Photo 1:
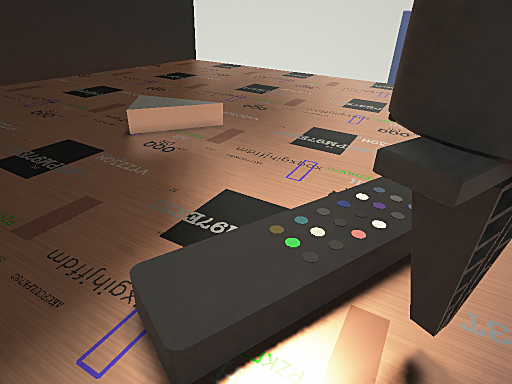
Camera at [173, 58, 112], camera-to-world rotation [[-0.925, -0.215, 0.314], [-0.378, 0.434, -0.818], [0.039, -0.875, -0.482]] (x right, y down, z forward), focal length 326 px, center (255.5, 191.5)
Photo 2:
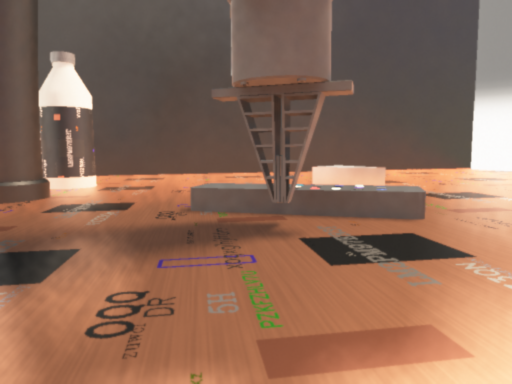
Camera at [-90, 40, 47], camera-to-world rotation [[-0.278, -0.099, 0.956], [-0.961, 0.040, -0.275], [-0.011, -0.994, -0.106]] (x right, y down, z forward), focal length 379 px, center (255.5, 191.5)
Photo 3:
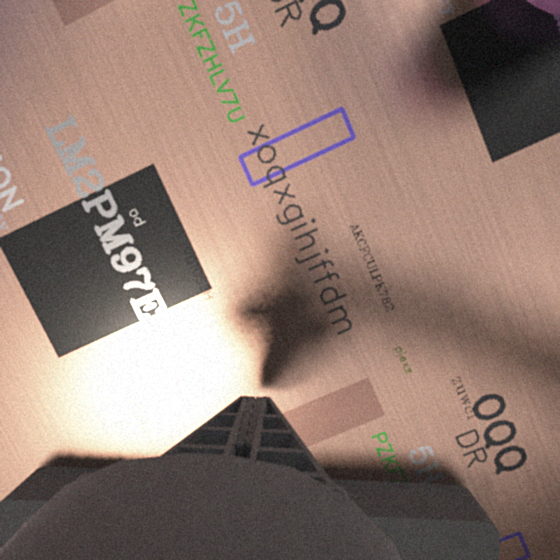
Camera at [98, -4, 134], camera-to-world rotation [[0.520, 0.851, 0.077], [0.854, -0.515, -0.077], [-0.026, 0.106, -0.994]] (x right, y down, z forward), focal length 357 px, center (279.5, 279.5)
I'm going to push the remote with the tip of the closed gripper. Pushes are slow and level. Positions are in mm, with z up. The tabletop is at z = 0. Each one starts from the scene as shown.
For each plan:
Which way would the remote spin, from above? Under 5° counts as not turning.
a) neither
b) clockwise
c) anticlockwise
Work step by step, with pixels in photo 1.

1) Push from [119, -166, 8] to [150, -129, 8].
Center of mass: [320, 244]
Path: [452, 200] to [403, 216]
Looking along the push, its line passes 2 mm right of the center of mass.
That leaves almost no lever to turn it.
Answer: a

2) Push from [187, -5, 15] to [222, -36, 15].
Center of mass: [320, 244]
Path: [280, 366] to [224, 270]
Looking along the push, its line passes 54 mm left of the center of mass.
Pushing on the left turns it clockwise.
Answer: b

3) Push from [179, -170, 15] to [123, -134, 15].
Center of mass: [320, 244]
Path: [363, 170] to [456, 213]
Looking along the push, its line passes 83 mm left of the center of mass.
Pushing on the left turns it clockwise.
Answer: b
